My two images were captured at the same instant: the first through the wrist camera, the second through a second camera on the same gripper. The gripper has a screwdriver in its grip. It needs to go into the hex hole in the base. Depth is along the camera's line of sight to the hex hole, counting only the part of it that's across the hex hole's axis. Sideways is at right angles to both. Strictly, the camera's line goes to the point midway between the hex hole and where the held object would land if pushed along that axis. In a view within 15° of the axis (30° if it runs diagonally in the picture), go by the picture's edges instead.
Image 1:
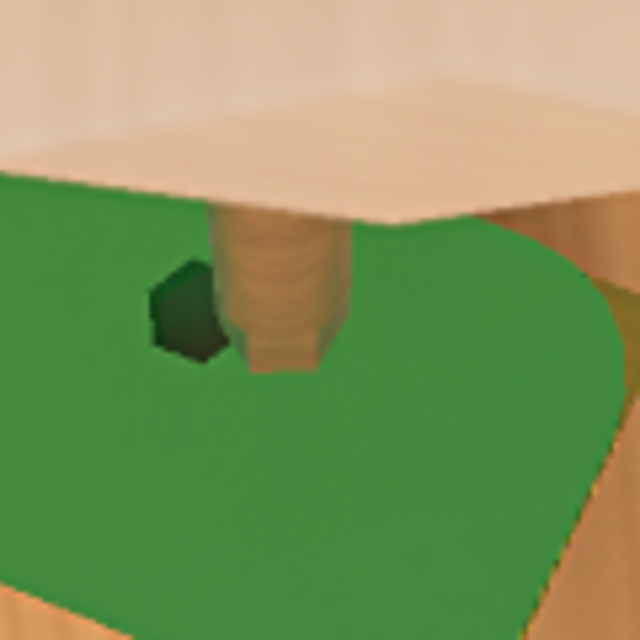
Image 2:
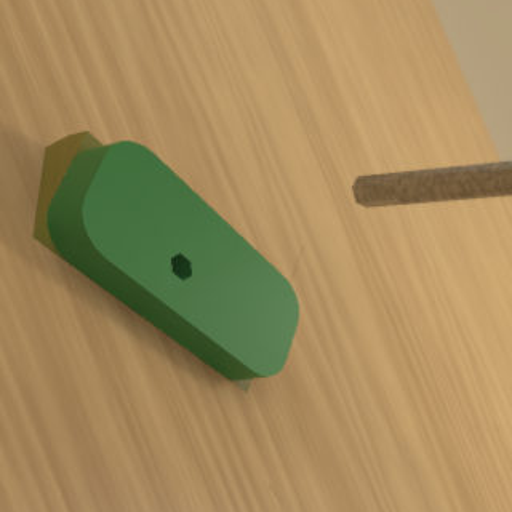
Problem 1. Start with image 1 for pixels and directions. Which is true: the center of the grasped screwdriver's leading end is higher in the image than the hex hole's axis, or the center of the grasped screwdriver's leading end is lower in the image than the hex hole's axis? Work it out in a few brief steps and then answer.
Tip at [283, 317], hex hole at [198, 311]
Gap along the axis ≈ 54.2 mm
Pushed straight in, it lands at [340, 396]
Its miss has a component of 89.0 px toward the bottom of the picture
Scale that way ≈ 17.07 px/mm
Offset = 89.0 / 17.07 = 5.2 mm
Final answer: Lower

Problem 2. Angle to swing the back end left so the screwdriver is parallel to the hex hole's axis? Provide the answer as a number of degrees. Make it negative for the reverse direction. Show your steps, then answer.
Tip at [283, 317]
20 mm back along its center line: [279, 227]
If it were straight, that would be at [255, 279]
The difference has a component of 22.4 px right
At about 23.3 px/mm, that's 22.4 / 23.3 = 1.0 mm
Its back end leans asin(1.0 / 20) = 3° that way, so its tip points left
Final answer: 3

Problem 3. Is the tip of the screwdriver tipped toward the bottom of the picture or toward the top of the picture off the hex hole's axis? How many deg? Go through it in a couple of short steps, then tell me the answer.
Tip at [283, 317]
20 mm back along its center line: [279, 227]
If it were straight, that would be at [255, 279]
The difference has a component of 51.1 px toward the top of the picture
At about 22.91 px/mm, that's 51.1 / 22.91 = 2.2 mm
Its back end leans asin(2.2 / 20) = 6° that way, so its tip points toward the bottom of the picture
Final answer: Down, 6°
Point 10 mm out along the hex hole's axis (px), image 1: [184, 296]
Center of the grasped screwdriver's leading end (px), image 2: [360, 192]
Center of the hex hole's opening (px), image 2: [181, 267]
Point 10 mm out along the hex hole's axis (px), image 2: [216, 260]
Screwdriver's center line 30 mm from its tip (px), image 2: [491, 180]
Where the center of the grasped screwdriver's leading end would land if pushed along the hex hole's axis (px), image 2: [150, 233]
